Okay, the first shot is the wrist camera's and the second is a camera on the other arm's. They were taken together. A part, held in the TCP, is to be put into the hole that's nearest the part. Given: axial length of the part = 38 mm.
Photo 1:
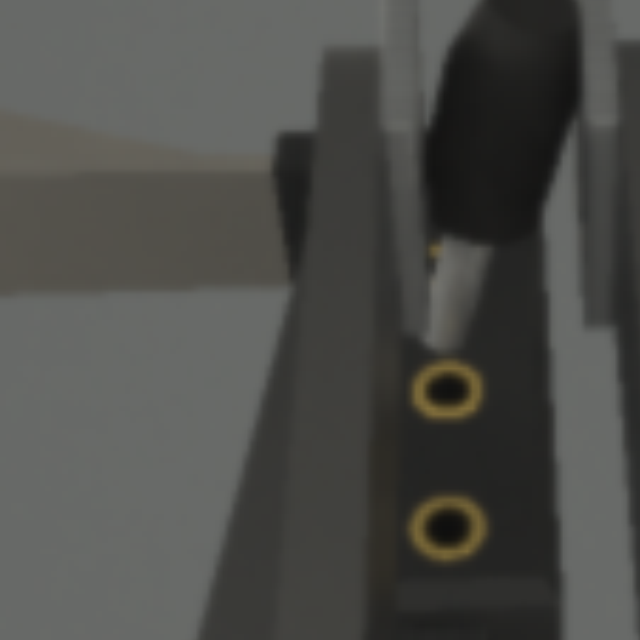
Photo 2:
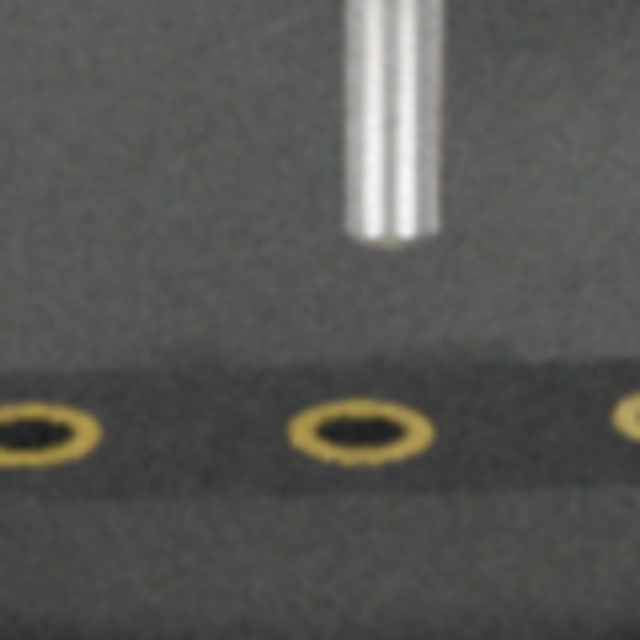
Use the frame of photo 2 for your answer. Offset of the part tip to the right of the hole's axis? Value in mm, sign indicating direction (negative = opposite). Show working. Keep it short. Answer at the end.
Tip at (391, 243), hole at (360, 431)
Gap along the axis ≈ 8.9 mm
Pushed straight in, it lands at (388, 431)
Its miss has a component of 27.7 px to the right
Scale that way ≈ 22.45 px/mm
Offset = 27.7 / 22.45 = 1.2 mm
Final answer: 1.2

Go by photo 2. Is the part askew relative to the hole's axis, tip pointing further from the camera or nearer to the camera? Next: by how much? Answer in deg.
nearer, 12°
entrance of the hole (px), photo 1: (447, 390)
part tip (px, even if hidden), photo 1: (441, 338)
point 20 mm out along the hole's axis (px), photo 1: (436, 239)
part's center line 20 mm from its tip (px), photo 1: (485, 179)
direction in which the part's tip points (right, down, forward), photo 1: [-0.24, 0.63, 0.74]
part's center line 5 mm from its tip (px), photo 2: (392, 127)
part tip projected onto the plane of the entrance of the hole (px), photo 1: (446, 401)

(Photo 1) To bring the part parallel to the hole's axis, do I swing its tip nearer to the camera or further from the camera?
nearer

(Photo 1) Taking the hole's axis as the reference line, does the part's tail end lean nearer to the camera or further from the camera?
nearer

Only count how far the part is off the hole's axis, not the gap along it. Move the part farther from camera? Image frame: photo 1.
Yes

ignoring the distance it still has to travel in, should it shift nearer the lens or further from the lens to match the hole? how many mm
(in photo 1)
further from the lens, 1.2 mm
